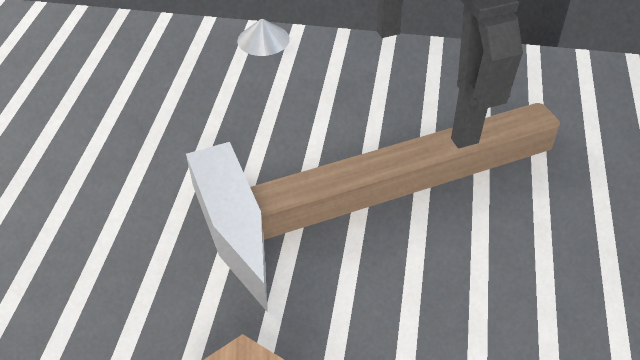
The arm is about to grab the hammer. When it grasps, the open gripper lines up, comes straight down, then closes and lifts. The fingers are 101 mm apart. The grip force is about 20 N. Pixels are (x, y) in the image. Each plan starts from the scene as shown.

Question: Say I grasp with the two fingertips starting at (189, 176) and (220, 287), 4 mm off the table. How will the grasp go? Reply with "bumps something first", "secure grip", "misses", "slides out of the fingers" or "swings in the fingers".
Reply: slides out of the fingers

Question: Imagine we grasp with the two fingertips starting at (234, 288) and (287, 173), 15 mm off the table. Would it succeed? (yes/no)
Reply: no
